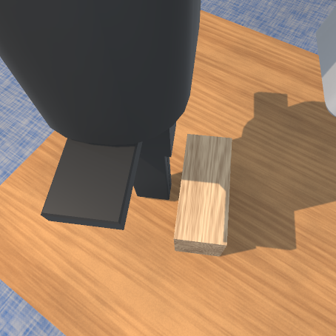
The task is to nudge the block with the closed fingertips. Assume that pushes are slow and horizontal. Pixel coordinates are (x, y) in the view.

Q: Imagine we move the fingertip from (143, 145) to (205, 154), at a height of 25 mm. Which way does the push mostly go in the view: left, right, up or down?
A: right

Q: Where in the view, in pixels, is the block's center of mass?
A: (203, 194)

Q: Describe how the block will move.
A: It slides, and turns clockwise by about 30° (seen from above).
